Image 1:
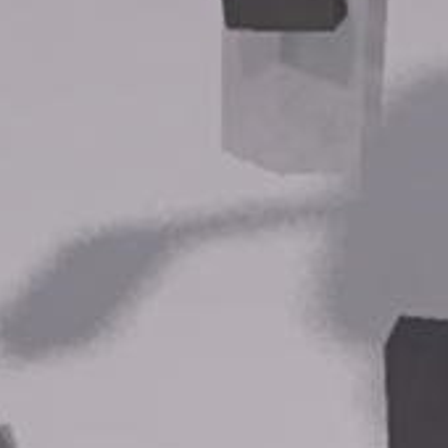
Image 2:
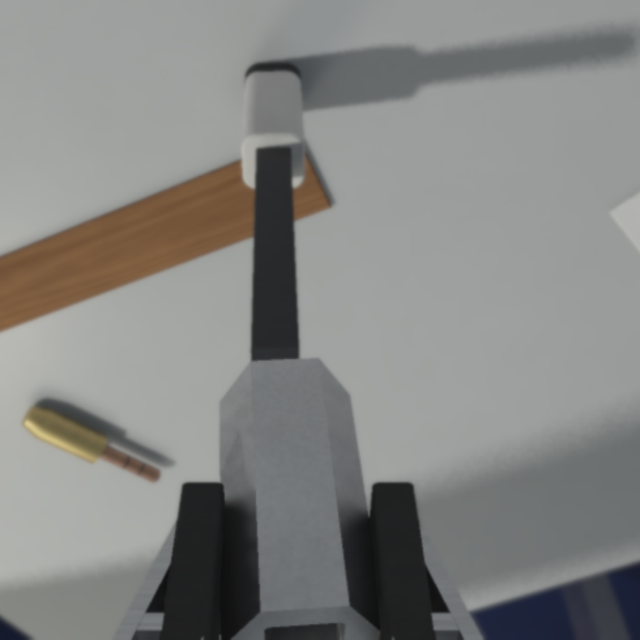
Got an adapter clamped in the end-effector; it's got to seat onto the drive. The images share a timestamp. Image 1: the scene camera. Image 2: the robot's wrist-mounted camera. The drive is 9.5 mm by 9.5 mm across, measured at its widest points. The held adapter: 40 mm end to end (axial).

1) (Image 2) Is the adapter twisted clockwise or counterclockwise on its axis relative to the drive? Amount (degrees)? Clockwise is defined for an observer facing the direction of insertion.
0°
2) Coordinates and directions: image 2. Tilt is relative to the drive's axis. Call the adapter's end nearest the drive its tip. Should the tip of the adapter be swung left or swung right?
It should be swung right.
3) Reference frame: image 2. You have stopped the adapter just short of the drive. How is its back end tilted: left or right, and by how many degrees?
Right, 3°
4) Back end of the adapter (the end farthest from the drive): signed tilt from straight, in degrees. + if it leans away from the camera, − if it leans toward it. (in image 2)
4°
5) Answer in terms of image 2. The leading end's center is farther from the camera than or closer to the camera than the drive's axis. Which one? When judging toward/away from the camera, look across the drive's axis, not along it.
Closer
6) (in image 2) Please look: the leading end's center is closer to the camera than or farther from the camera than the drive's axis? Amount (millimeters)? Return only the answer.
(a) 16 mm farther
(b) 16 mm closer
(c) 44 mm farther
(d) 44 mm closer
b
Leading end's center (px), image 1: [301, 148]
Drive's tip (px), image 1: [425, 334]
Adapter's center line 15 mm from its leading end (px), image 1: [305, 32]
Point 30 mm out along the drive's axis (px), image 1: [421, 120]
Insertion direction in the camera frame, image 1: [0.01, 0.85, 0.52]
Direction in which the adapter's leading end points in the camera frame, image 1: [-0.07, 0.86, 0.50]
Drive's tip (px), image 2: [275, 366]
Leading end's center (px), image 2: [284, 396]
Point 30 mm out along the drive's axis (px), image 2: [276, 489]
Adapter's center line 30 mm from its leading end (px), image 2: [298, 568]
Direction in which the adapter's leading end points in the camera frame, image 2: [-0.07, -0.69, 0.72]
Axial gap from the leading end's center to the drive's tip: 25 mm
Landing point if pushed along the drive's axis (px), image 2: [283, 300]
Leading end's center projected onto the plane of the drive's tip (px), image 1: [312, 317]
